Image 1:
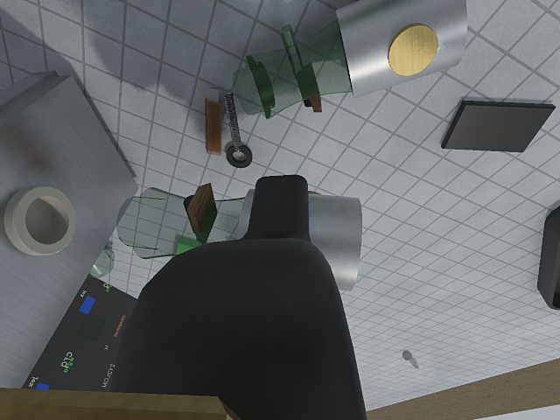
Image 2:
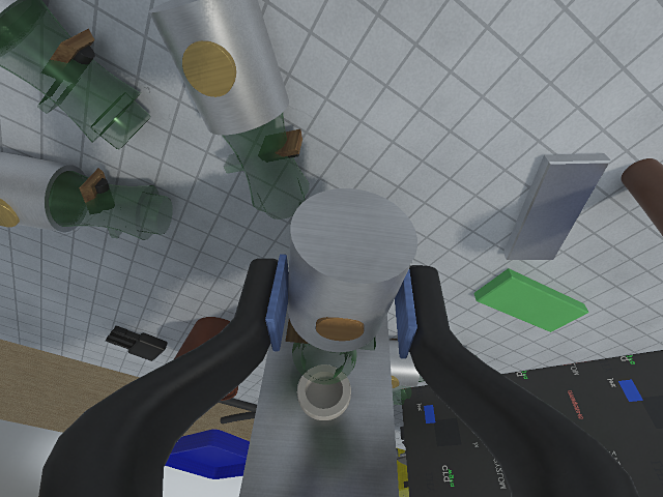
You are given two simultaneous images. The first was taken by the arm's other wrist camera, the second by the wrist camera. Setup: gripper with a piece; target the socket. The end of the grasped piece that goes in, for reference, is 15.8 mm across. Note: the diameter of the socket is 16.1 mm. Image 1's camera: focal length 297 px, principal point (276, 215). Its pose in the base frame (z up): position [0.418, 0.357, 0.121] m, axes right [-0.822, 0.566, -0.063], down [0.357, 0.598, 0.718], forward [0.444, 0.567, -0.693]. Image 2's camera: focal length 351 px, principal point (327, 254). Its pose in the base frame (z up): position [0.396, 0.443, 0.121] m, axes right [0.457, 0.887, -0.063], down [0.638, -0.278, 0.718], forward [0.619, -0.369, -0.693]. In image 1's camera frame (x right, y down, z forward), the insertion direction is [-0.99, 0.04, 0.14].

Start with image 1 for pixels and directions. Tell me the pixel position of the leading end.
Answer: (131, 221)

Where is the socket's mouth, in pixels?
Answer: (48, 220)

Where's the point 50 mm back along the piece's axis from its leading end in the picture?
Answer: (290, 237)

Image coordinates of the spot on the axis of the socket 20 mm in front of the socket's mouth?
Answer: (103, 217)

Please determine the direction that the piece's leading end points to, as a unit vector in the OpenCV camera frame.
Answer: [-0.99, -0.09, 0.11]

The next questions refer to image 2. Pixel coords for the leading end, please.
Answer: (322, 359)

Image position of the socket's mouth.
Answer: (324, 389)

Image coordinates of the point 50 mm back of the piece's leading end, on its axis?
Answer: (342, 279)

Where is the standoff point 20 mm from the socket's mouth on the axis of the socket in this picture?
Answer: (323, 367)

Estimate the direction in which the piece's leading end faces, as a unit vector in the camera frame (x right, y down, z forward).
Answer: [-0.11, 0.62, 0.77]

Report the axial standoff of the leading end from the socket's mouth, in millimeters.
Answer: 30.9 mm

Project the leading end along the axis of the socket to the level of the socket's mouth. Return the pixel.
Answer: (323, 394)

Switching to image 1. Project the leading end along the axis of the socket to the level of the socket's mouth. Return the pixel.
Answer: (44, 225)

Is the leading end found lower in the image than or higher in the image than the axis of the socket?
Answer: Lower

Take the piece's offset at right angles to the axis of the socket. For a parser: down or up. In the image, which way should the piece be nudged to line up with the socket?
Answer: up

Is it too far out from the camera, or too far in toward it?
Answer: Too far in toward the camera, 1.5 mm.

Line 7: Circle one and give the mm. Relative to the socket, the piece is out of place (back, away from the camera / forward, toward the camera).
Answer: Forward, toward the camera, 1.5 mm

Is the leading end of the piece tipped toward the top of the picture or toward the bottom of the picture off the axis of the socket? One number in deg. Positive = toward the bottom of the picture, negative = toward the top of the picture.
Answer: -8

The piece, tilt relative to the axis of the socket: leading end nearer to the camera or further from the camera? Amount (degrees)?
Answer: Nearer, 1°
